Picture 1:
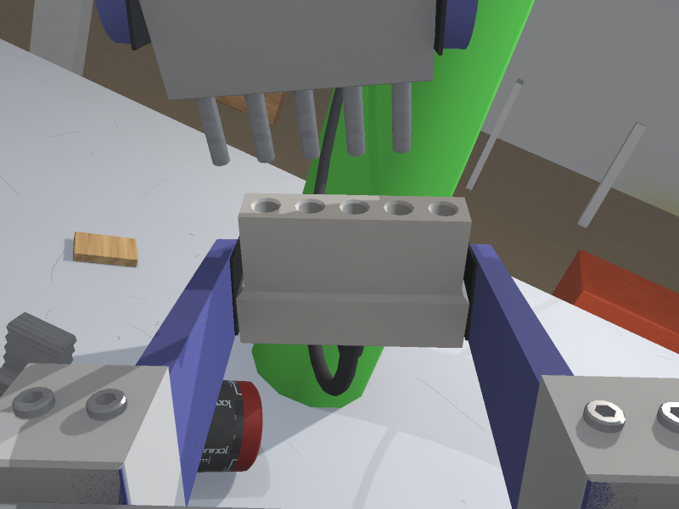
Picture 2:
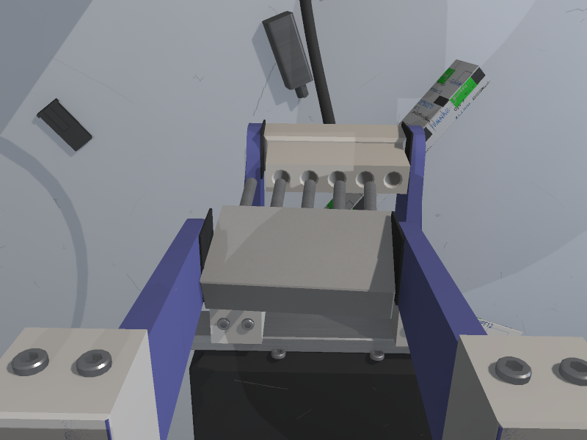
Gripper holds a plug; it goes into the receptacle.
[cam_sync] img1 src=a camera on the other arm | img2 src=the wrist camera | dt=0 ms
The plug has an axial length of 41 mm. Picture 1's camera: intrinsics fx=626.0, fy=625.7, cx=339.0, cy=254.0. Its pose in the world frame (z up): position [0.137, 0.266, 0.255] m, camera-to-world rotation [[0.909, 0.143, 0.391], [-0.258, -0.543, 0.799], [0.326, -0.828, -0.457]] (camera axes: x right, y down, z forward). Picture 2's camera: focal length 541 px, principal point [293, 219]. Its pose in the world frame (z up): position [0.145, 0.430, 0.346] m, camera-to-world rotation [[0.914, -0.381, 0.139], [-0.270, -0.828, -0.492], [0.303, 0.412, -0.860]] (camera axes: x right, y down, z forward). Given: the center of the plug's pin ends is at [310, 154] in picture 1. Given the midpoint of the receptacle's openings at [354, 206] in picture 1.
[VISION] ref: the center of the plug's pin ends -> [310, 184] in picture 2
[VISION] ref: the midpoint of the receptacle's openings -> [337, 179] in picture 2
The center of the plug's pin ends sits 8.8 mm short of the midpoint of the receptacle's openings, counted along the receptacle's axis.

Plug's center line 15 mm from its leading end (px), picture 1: [301, 77]
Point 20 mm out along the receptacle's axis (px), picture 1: [357, 99]
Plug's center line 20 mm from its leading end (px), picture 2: [304, 234]
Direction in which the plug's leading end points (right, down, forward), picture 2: [0.09, -0.66, 0.74]
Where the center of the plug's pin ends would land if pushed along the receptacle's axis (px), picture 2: [309, 169]
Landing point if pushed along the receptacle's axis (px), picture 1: [311, 198]

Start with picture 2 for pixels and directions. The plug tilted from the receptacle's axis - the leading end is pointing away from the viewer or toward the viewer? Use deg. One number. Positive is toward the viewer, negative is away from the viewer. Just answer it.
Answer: 10

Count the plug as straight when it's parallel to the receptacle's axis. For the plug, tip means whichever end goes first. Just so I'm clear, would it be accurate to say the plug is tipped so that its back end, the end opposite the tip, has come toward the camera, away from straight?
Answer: No

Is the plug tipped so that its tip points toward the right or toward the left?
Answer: Its tip points toward the right.

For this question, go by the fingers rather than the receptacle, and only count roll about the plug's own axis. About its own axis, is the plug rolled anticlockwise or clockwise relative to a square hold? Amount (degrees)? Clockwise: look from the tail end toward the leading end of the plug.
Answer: 2° anticlockwise

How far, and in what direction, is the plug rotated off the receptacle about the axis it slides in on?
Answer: 2 degrees counterclockwise

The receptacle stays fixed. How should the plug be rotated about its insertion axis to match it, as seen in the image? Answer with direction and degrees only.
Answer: clockwise 2 degrees

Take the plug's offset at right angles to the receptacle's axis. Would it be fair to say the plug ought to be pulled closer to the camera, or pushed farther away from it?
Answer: pushed

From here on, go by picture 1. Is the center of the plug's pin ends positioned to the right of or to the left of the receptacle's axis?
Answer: Left

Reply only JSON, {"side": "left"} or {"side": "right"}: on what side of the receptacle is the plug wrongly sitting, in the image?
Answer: {"side": "left"}
